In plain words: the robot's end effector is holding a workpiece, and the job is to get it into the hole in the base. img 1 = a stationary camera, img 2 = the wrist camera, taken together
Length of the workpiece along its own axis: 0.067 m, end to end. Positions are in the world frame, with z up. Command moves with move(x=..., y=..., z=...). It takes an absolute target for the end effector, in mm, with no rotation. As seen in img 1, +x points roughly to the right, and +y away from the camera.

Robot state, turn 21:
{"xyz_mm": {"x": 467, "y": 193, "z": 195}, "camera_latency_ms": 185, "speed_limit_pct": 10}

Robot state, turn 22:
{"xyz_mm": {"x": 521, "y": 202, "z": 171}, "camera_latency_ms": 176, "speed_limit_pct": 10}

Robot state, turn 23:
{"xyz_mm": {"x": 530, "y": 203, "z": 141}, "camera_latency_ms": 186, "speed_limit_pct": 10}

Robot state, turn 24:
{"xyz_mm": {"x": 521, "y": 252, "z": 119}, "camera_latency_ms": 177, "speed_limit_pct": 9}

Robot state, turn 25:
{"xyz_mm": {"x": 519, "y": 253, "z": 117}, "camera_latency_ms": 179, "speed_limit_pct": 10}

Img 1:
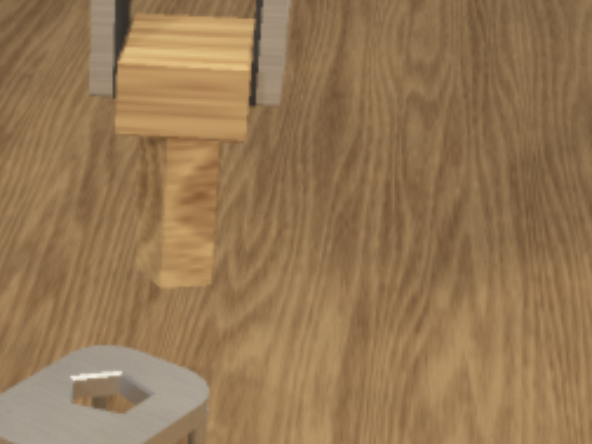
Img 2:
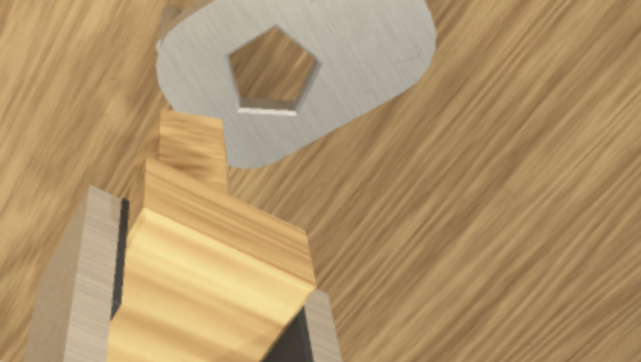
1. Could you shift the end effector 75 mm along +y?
move(x=519, y=328, z=117)

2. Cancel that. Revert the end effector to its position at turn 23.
move(x=530, y=203, z=141)

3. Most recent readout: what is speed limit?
10%
